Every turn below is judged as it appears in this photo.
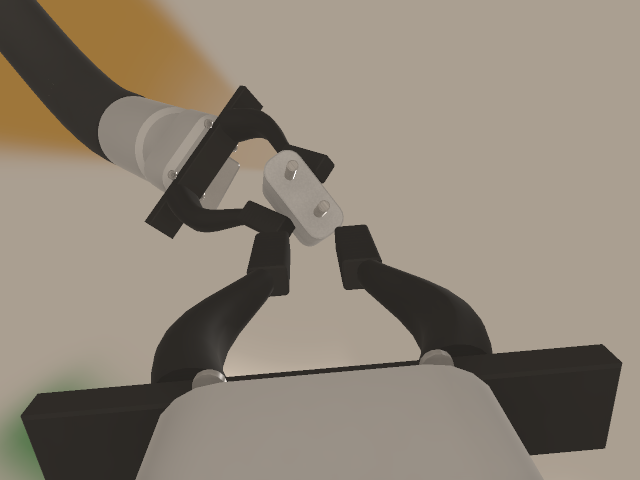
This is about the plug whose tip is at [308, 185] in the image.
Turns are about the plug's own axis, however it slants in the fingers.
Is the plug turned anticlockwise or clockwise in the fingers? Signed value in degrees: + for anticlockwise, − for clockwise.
-20
